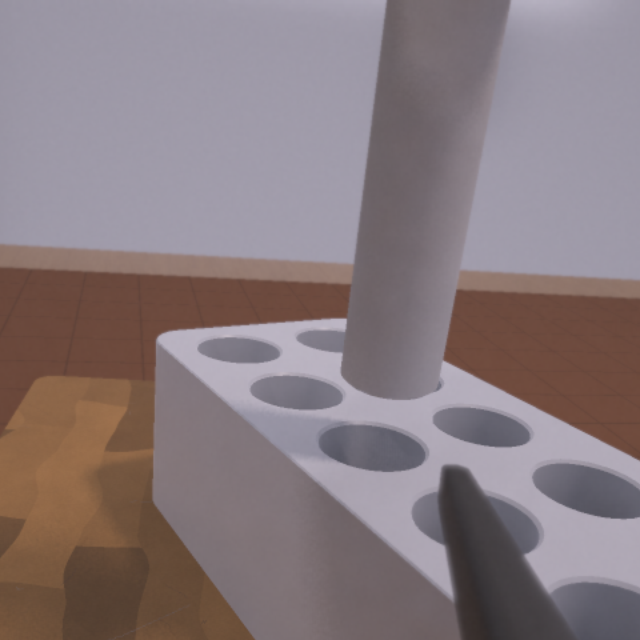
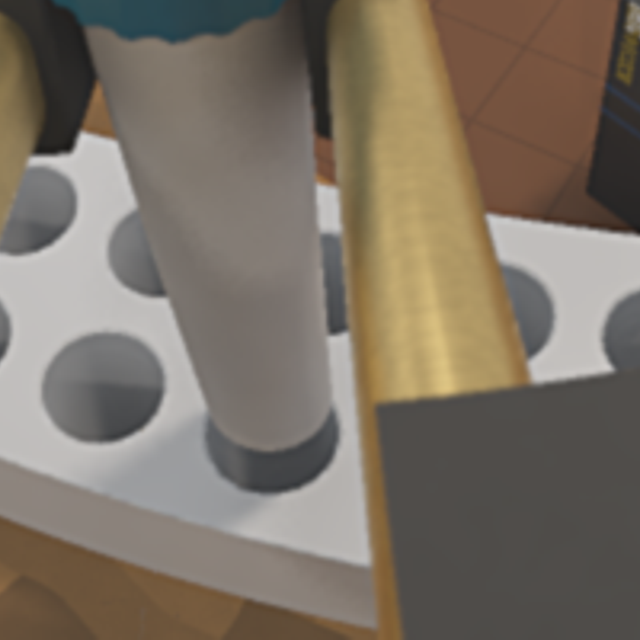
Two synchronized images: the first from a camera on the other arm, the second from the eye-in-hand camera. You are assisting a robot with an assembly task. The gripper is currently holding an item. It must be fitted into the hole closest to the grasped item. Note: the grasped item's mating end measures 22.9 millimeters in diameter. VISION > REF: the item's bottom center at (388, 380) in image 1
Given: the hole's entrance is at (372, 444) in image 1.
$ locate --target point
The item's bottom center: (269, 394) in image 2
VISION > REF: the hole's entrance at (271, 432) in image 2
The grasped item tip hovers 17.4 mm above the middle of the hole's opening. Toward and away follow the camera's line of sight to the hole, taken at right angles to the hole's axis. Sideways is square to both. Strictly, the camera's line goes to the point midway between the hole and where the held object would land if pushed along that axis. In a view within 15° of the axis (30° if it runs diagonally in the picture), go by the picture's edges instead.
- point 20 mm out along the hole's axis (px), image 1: (383, 367)
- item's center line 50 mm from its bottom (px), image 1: (423, 158)
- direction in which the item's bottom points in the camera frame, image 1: [-0.10, 0.89, 0.44]
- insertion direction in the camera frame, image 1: [-0.11, 0.92, 0.38]
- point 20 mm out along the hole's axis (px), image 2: (257, 389)
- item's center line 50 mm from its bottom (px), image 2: (240, 263)
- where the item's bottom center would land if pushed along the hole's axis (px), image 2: (280, 431)
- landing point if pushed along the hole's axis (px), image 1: (378, 446)
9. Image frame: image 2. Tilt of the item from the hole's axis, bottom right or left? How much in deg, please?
left, 1°
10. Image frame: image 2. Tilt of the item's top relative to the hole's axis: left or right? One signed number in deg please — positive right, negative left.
1
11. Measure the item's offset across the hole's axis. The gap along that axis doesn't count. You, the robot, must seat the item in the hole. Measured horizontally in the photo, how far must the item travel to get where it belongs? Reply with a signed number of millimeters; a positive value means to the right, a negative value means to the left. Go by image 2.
-1.7 mm
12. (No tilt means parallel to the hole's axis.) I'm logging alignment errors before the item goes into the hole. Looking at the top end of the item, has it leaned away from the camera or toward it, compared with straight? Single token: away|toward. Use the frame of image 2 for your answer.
toward
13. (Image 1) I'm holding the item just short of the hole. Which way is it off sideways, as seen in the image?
Right.
